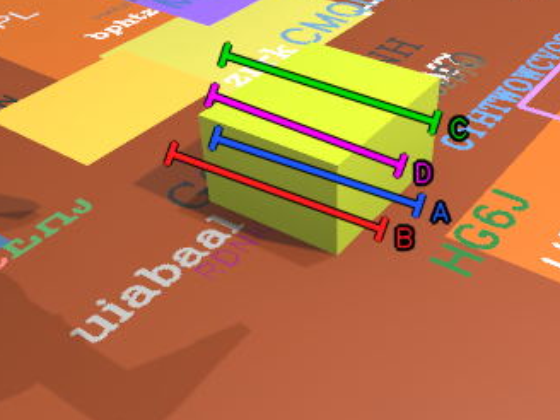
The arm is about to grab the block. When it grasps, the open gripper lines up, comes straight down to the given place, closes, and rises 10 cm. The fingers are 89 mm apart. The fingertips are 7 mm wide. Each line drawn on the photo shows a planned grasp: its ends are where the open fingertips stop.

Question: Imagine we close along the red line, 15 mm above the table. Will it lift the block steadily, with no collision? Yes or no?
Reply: Yes
